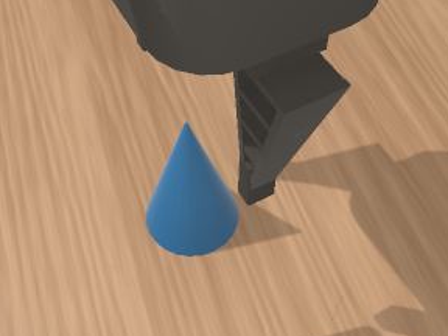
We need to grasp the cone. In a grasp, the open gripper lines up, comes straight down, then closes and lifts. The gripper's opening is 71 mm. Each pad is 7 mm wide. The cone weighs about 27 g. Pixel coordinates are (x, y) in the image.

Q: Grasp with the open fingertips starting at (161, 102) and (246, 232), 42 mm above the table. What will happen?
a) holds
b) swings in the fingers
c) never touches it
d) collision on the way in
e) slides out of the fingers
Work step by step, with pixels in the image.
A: Way in: clear.
The fingers overlap it by 22 mm from their tips.
Width at the pads: 14 mm
Once gripped, the pads press on it about 20° from head-on.
Weight: about 27 g
Center of mass: (190, 194), 3 mm horizontally from the middle of where it's gripped
The pads can hold that.
Answer: a
